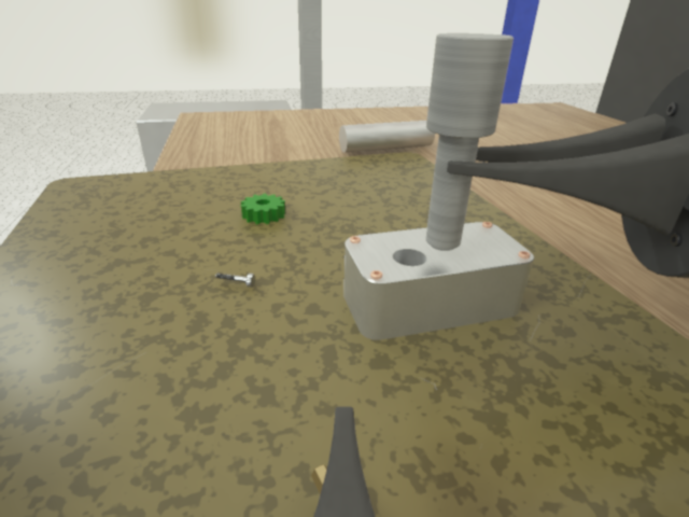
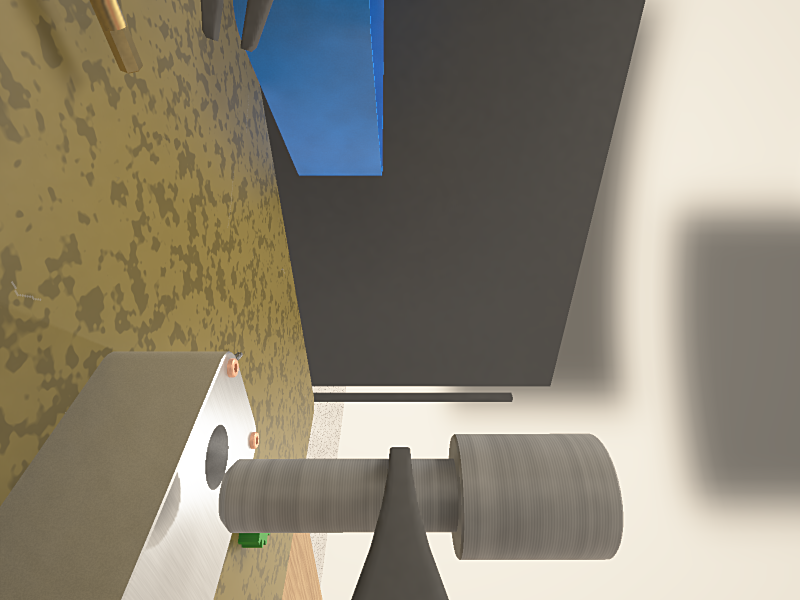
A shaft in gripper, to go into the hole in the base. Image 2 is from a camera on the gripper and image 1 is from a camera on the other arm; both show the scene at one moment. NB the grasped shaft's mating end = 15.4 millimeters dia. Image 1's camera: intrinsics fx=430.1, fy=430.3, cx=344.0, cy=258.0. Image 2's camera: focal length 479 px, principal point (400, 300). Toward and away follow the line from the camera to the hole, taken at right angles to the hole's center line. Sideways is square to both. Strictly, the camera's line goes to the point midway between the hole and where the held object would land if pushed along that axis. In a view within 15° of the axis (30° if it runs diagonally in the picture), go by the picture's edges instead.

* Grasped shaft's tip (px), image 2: (227, 494)
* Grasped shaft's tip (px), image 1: (442, 244)
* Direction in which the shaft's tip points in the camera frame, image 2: [-1.00, 0.00, 0.00]
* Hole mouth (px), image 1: (409, 257)
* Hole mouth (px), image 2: (217, 456)
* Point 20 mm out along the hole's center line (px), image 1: (414, 217)
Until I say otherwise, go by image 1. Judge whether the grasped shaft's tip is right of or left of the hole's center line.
Right
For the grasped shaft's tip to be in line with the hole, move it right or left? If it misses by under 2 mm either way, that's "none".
Left
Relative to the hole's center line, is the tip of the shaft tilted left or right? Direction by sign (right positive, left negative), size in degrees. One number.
0
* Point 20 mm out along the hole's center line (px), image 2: (296, 456)
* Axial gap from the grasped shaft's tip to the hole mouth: 7.3 mm
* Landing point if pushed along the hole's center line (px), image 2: (195, 494)
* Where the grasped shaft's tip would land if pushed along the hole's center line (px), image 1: (440, 258)
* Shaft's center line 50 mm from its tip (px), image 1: (459, 131)
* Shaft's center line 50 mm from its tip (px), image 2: (450, 494)
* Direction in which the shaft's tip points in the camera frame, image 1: [-0.02, 0.86, 0.51]
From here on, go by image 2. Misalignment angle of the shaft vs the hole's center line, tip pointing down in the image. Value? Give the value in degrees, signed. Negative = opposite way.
0
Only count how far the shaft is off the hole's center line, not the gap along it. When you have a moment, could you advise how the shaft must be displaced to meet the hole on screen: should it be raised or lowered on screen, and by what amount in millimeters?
Raised, 8.5 mm
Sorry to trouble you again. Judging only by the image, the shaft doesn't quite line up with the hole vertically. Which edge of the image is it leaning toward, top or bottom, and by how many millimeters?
Bottom, 8.5 mm
